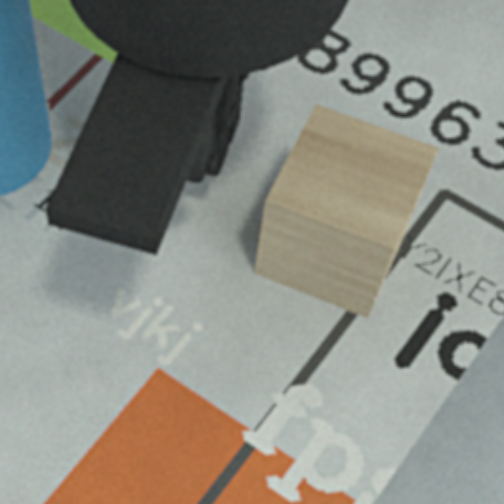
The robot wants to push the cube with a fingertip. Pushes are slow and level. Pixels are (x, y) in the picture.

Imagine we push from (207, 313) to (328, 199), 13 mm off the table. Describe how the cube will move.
It slides, and turns clockwise by about 80° (seen from above).
